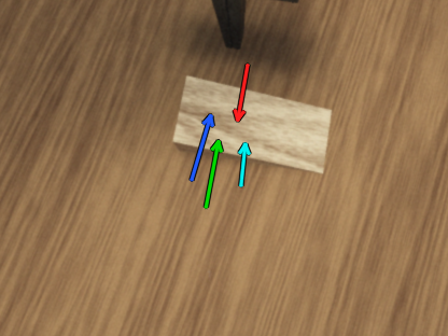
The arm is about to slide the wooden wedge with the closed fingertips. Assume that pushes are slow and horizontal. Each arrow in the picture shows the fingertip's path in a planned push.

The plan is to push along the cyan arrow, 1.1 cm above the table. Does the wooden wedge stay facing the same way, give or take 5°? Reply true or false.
false
